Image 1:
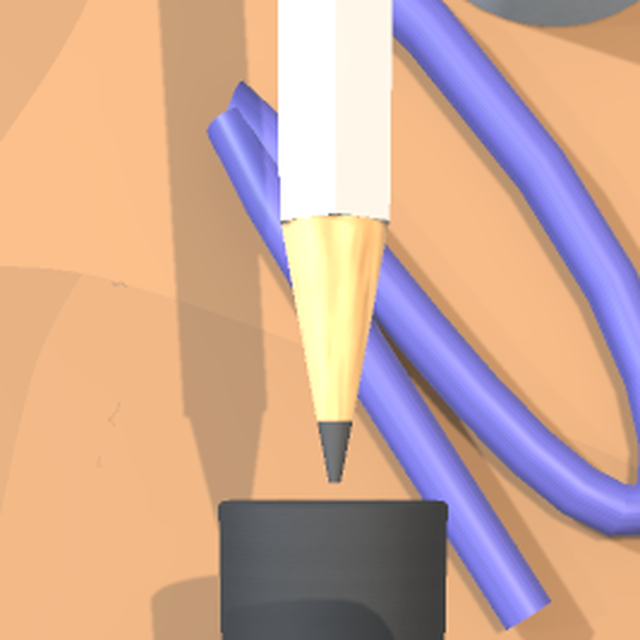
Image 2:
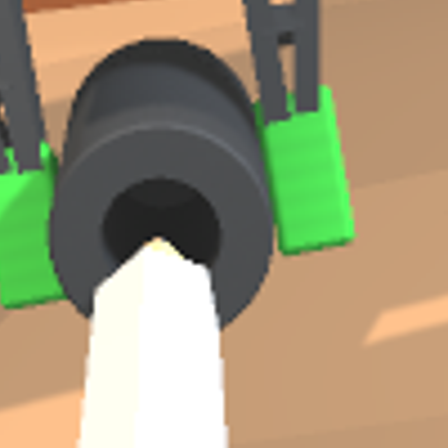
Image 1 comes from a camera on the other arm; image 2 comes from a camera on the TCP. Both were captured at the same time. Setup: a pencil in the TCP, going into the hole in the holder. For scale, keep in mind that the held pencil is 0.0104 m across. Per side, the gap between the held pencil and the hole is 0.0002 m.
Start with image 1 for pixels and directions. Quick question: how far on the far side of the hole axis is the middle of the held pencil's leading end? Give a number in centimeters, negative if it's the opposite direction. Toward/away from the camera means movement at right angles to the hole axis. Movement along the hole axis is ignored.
-0.01

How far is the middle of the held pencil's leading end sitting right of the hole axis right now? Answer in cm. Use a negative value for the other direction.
+0.01
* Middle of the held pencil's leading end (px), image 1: (334, 483)
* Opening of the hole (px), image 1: (333, 500)
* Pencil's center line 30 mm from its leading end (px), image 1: (335, 108)
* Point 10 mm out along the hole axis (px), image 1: (333, 382)
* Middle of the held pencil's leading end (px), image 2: (158, 242)
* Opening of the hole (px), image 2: (160, 238)
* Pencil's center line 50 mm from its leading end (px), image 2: (155, 433)
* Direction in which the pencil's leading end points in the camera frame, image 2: [0.00, -0.45, 0.89]
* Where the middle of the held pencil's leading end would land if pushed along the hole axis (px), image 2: (159, 238)
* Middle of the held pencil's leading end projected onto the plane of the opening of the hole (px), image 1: (334, 500)

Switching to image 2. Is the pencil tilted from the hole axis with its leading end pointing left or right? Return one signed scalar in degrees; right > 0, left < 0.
0
